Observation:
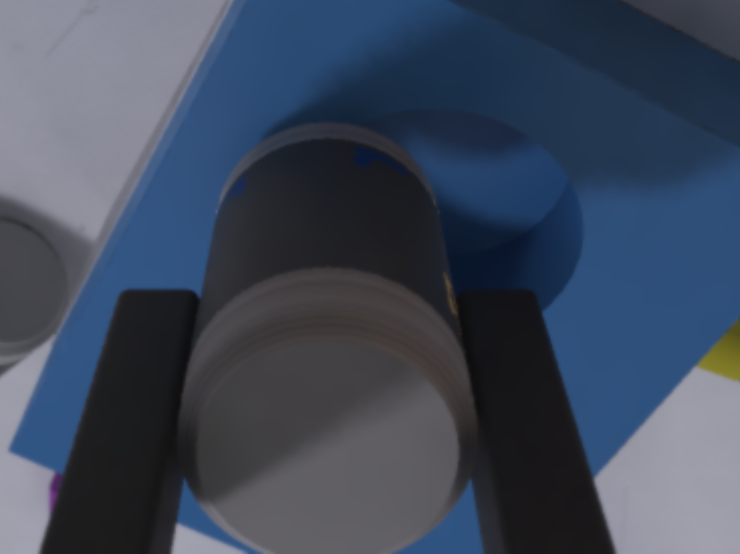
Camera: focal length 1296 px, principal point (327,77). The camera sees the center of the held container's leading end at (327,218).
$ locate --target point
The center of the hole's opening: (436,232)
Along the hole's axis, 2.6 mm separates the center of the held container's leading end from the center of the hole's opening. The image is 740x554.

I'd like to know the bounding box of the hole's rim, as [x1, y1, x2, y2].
[293, 109, 583, 343]

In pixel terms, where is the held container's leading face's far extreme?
(321,300)

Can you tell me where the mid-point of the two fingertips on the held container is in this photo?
(327,328)

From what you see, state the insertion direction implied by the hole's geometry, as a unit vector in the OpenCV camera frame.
[0.10, -0.49, 0.86]

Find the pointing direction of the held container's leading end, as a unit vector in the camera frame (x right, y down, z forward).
[0.00, -0.33, 0.94]

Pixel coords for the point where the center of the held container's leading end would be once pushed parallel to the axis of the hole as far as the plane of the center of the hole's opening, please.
(329,206)

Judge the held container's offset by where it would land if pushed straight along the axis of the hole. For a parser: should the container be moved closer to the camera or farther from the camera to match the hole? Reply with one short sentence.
It should be moved farther from the camera.

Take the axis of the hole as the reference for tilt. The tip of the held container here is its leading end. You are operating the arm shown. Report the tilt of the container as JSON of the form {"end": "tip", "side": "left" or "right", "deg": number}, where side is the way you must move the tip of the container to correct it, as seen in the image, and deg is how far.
{"end": "tip", "side": "right", "deg": 5.1}

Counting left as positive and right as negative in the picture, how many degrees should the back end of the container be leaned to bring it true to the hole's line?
5.1°

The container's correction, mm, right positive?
14 mm

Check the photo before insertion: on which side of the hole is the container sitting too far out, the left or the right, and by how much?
The left, 14 mm

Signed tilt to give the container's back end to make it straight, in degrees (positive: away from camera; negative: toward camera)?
+10.7°

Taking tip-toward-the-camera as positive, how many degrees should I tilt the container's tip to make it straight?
10.7 degrees

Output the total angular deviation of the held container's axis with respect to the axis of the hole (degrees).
11.9
